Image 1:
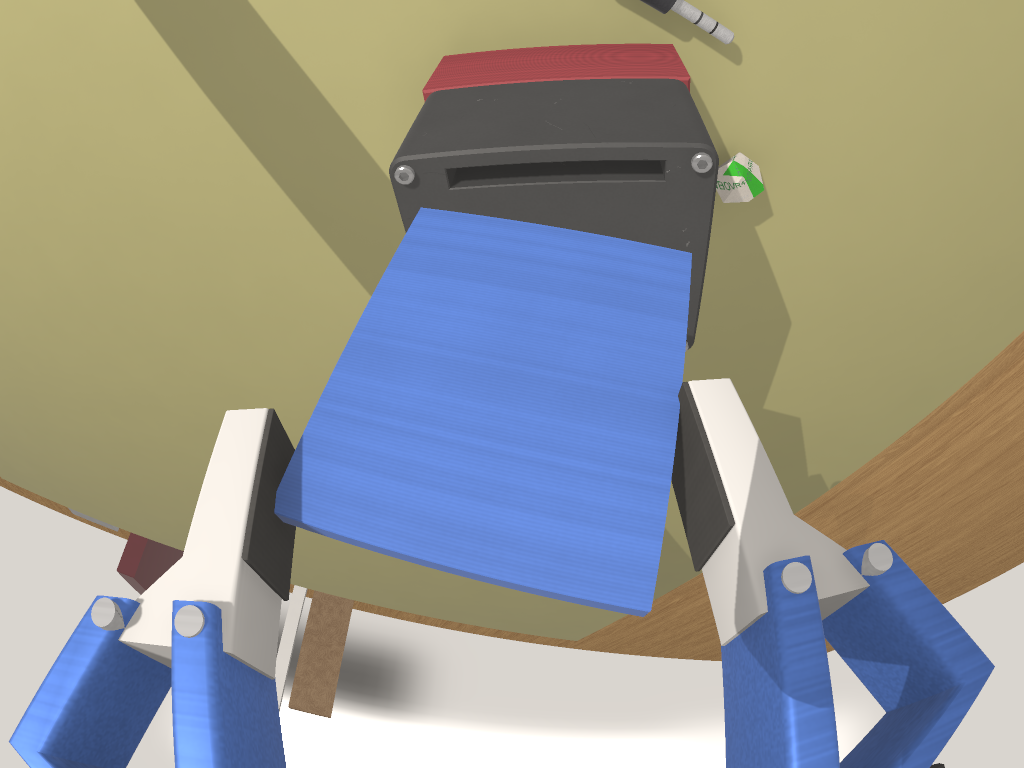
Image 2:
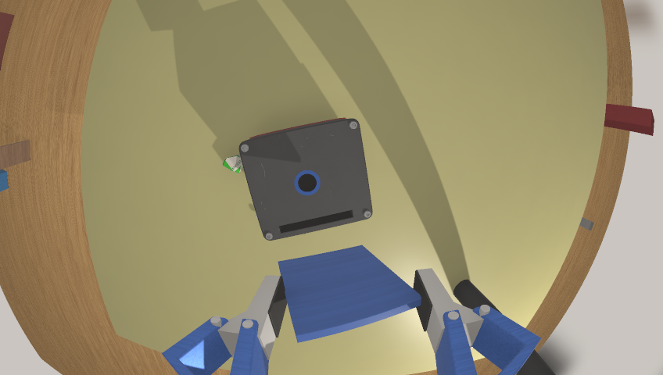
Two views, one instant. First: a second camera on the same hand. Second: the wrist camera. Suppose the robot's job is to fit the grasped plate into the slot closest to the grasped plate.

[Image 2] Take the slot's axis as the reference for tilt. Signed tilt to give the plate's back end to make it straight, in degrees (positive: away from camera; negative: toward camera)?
+5°
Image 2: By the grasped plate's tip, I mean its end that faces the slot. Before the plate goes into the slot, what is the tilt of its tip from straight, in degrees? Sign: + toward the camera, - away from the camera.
-5°
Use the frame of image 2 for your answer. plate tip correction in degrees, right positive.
10
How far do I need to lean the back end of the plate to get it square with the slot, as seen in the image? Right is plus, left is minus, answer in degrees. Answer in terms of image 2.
-10°
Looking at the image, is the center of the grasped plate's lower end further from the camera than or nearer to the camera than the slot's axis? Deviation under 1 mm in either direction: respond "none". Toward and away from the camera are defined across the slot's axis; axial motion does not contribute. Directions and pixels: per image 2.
further
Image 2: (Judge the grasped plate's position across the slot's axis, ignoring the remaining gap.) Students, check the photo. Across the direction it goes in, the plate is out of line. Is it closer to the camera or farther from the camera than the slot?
Farther
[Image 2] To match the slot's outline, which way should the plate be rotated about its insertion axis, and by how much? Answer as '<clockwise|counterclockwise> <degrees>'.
counterclockwise 7
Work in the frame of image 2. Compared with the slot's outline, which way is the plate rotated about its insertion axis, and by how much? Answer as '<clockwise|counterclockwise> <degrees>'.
clockwise 7
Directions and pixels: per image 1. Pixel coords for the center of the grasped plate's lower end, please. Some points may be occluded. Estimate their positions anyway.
(552, 233)
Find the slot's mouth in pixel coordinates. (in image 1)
(555, 172)
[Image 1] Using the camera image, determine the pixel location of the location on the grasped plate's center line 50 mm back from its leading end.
(491, 427)
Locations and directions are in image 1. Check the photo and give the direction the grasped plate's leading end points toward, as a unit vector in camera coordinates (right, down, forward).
[0.25, -0.81, 0.53]
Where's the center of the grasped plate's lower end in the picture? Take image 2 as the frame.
(321, 256)
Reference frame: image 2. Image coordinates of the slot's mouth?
(316, 221)
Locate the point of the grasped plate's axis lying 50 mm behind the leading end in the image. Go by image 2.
(346, 293)
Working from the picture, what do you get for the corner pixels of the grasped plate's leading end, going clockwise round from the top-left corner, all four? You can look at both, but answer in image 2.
(277, 261), (362, 244), (362, 250), (278, 267)
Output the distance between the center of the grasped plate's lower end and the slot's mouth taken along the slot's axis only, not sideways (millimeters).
42.5 mm
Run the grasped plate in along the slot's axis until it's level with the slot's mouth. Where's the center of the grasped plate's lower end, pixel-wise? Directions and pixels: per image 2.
(316, 230)
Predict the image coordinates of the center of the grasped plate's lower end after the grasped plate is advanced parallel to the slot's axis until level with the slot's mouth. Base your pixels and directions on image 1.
(557, 147)
